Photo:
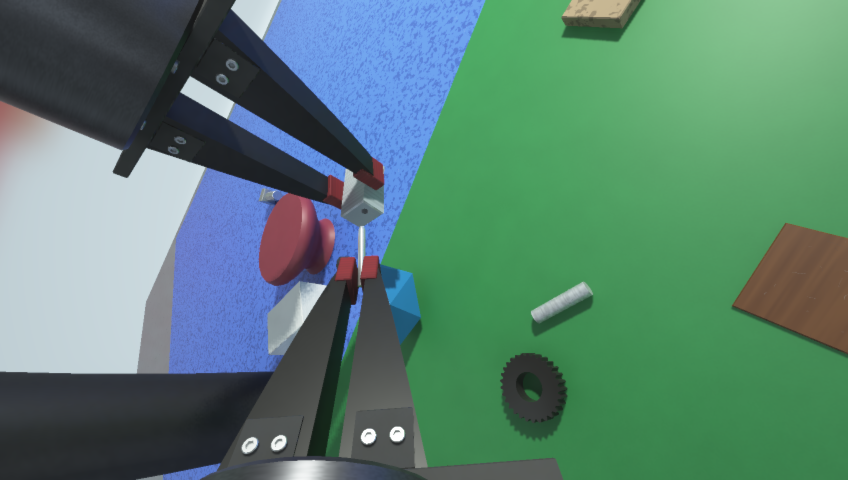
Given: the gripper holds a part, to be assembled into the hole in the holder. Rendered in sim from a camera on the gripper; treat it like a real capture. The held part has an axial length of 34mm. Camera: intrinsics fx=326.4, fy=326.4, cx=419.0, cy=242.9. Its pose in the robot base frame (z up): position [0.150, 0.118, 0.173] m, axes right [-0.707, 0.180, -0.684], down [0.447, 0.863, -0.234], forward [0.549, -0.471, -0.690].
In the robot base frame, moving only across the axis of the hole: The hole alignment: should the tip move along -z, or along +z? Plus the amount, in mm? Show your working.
Move right ≈ 1.1 mm, along [-0.58, 0.14, -0.81]
Move farther from the camera ≈ -1.0 mm, along [0.82, 0.10, -0.57]
z: 1.1 × -0.81 + -1.0 × -0.57 = -0.3 mm
Answer: -z, 0.3 mm
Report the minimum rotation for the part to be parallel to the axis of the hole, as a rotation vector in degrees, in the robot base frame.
[9, -1, 8]
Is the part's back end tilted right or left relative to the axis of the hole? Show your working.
Tip at [362, 226]
20 mm back along its center line: [361, 260]
If it were straight, that would be at [360, 256]
The difference has a component of 1.7 px right
At about 1.92 px/mm, that's 1.7 / 1.92 = 0.9 mm
Its back end leans asin(0.9 / 20) = 3° that way, so its tip points left
Answer: Right
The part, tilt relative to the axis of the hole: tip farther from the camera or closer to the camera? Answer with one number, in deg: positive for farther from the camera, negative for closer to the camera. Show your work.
If it were straight, the part would be seen about 51° from end-on
It's seen about 63° from end-on
Its back end leans 63 - 51 = 12° farther from the camera, so its tip points closer to the camera
Answer: -12
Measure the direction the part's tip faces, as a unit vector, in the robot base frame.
[-0.14, -0.99, -0.02]
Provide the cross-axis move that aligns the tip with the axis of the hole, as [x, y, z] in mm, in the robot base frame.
[-1.4, 0.1, -0.3]
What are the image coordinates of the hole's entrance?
[364, 211]
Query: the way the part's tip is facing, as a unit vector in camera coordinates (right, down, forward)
[-0.07, -0.91, 0.41]
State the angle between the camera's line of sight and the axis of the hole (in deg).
49°
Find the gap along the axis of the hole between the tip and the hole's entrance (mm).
10.9 mm
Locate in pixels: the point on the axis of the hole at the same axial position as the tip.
[364, 226]
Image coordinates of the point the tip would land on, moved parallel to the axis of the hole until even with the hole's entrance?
[362, 212]
